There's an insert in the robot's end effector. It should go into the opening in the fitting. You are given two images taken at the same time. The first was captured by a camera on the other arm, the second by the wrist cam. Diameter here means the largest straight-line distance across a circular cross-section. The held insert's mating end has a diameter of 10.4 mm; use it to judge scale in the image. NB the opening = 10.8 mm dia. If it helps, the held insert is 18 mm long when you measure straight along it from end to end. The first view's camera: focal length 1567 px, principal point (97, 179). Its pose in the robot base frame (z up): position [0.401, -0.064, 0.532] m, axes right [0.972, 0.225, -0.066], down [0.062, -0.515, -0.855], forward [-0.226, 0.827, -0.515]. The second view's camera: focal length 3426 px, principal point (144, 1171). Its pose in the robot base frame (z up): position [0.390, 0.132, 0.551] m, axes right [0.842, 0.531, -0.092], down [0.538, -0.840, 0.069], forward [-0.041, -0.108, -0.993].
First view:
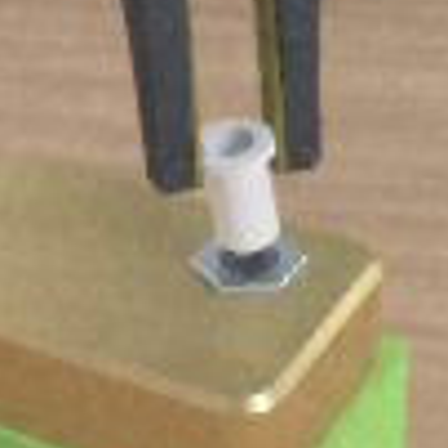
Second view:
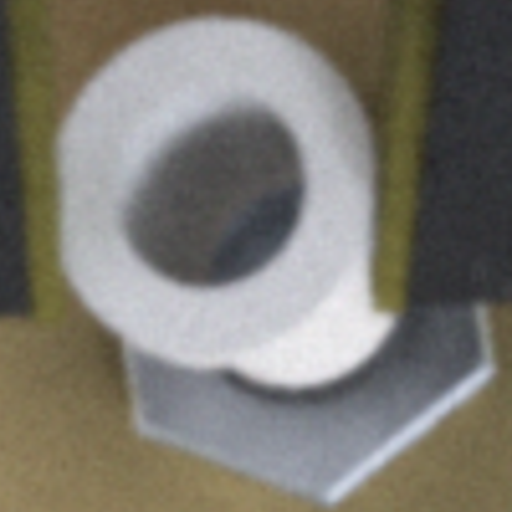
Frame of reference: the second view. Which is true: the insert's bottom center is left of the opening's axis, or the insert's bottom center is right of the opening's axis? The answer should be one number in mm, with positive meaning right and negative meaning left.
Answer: 0

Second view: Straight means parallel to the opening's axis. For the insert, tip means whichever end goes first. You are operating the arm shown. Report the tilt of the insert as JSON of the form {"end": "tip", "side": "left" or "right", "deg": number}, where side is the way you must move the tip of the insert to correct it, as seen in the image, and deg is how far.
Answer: {"end": "tip", "side": "left", "deg": 8.7}
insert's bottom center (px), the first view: (248, 233)
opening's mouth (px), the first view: (248, 256)
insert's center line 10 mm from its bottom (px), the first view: (238, 184)
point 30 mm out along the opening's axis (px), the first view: (245, 98)
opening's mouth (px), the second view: (298, 294)
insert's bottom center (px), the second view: (296, 274)
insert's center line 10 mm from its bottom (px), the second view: (251, 229)
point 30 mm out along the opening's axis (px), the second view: (262, 154)
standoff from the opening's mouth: 5 mm
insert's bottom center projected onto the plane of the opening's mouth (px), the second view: (301, 291)
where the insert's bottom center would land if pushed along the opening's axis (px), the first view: (248, 256)

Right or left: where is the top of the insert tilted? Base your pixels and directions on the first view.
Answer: left
